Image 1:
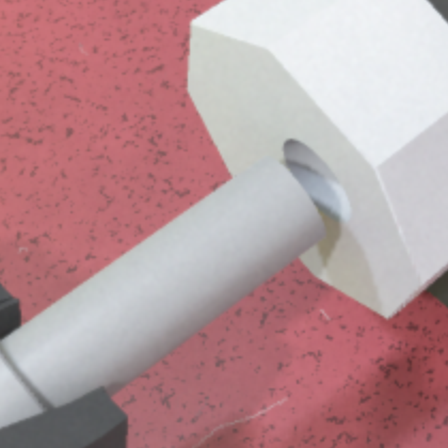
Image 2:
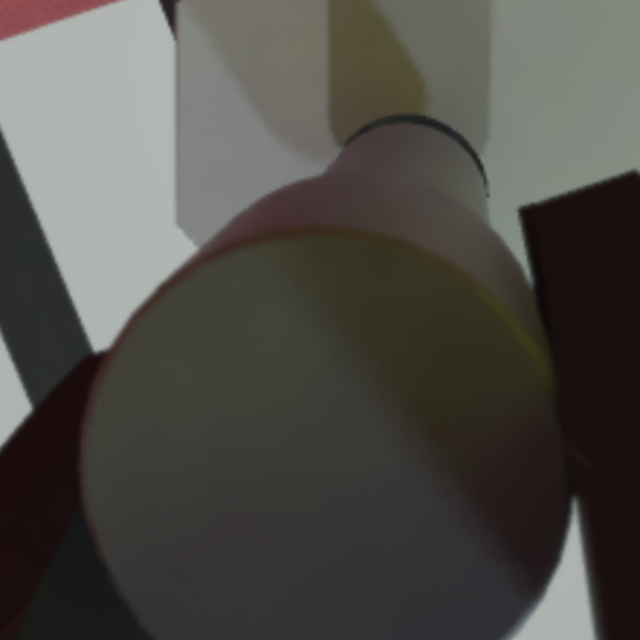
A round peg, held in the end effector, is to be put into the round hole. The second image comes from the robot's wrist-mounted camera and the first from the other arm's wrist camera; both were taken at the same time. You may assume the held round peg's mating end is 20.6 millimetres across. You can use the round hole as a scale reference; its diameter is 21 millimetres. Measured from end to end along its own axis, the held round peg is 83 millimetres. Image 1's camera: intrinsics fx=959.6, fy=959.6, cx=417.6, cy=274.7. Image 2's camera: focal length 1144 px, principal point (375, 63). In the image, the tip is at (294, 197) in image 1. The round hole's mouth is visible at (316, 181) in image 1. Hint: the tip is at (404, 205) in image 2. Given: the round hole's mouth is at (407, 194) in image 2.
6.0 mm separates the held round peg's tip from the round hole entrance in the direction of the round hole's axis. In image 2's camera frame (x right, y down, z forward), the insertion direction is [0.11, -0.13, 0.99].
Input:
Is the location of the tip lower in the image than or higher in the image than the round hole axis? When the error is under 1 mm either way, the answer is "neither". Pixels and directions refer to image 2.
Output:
neither

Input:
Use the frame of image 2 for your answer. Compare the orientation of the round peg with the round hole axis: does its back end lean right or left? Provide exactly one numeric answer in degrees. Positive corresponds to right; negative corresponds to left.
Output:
2.1

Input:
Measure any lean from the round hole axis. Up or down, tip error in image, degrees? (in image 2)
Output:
Down 4.8°

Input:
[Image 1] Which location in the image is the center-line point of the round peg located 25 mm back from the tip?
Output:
(194, 269)

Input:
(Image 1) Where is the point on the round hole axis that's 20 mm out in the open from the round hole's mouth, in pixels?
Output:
(241, 238)

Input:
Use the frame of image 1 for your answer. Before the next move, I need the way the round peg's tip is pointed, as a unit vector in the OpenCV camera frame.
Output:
[0.75, -0.59, 0.29]

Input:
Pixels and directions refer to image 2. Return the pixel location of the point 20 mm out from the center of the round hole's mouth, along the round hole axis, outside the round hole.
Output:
(391, 237)

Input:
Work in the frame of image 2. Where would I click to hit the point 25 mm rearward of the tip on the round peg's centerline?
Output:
(391, 247)

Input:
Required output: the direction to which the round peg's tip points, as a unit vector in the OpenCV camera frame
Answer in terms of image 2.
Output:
[0.08, -0.05, 1.00]

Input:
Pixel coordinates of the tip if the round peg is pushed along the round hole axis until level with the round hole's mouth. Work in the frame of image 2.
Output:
(408, 194)

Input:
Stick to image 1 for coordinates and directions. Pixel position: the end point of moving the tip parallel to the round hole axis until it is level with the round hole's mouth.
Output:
(315, 181)
